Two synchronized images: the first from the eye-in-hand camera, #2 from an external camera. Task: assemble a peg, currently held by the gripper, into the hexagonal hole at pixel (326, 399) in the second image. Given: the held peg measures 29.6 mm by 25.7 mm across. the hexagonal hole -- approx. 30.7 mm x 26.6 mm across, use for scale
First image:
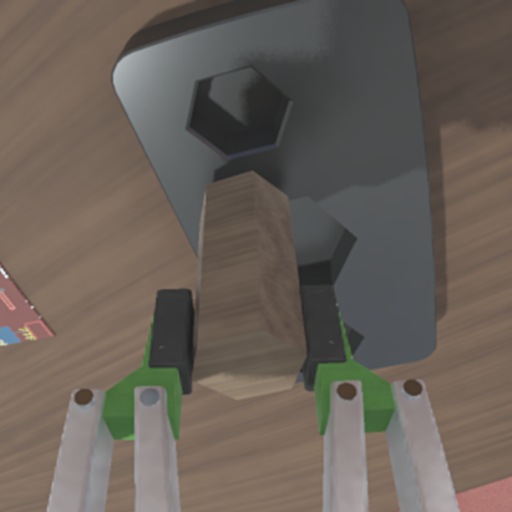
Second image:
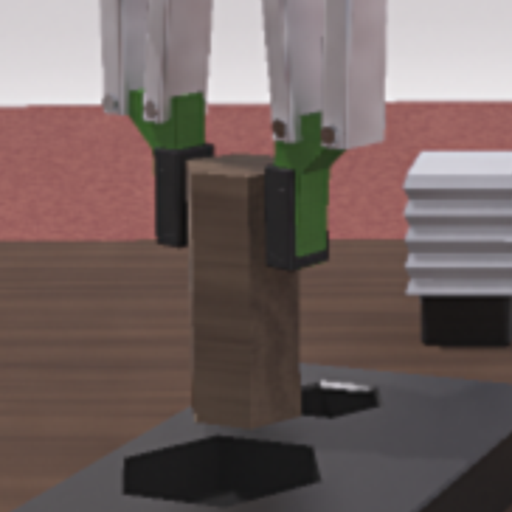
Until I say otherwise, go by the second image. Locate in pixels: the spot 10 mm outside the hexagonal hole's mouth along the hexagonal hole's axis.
(324, 361)
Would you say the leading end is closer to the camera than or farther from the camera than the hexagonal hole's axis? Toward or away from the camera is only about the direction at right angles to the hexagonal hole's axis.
closer
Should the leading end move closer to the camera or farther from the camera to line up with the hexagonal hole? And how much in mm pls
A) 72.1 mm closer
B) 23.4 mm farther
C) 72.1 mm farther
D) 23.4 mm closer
B
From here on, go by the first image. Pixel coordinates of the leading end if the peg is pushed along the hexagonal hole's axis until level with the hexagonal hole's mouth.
(243, 198)
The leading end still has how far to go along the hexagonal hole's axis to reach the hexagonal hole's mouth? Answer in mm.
5.3 mm
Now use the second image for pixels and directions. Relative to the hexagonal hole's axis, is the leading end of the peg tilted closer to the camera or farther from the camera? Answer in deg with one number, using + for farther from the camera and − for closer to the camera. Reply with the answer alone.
1
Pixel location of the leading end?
(245, 410)
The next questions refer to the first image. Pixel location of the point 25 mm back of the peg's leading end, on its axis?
(244, 262)
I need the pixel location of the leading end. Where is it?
(243, 208)
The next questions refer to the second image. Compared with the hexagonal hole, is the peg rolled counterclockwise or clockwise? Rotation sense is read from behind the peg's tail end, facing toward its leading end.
counterclockwise
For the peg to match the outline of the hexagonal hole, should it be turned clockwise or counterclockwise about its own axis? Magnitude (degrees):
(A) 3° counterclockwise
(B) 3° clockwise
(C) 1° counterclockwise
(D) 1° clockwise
B
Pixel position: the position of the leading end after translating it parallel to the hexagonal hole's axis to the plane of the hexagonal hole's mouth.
(246, 431)
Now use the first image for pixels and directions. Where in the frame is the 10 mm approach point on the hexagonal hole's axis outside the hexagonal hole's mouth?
(237, 131)
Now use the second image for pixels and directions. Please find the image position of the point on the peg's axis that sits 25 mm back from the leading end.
(244, 311)
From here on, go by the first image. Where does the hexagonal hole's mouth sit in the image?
(238, 114)
